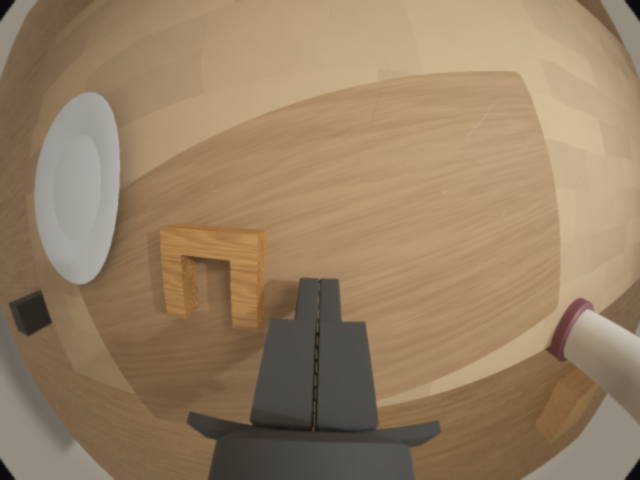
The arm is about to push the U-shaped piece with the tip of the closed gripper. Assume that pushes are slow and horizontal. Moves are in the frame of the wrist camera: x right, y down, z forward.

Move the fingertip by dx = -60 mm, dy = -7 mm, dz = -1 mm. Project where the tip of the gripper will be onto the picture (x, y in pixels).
[232, 275]

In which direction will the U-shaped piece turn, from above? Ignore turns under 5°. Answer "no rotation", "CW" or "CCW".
no rotation
